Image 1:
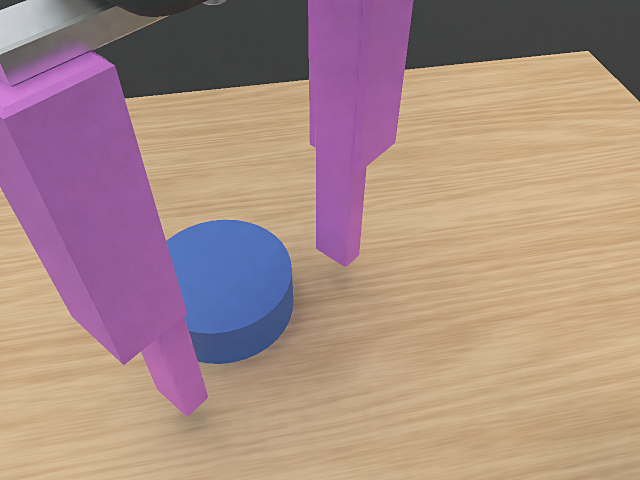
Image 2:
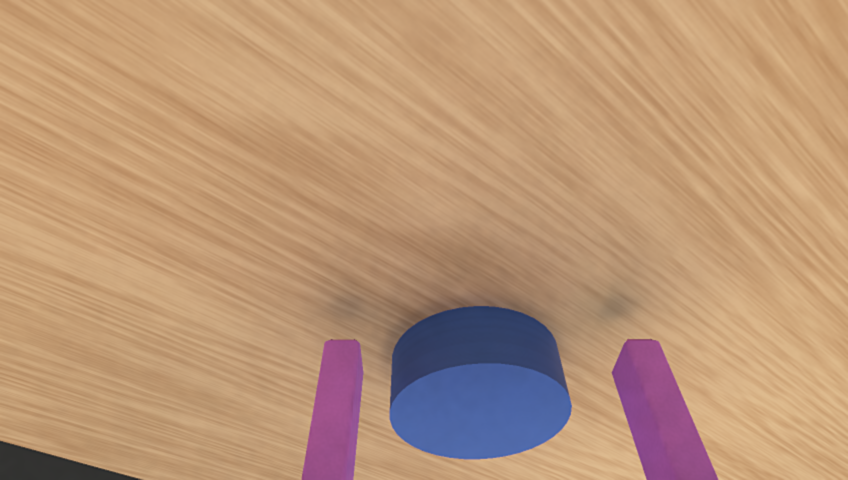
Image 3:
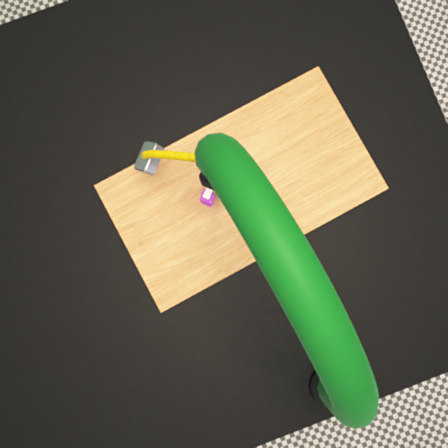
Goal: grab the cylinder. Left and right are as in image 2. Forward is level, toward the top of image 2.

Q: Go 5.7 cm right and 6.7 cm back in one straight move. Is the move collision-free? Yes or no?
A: No
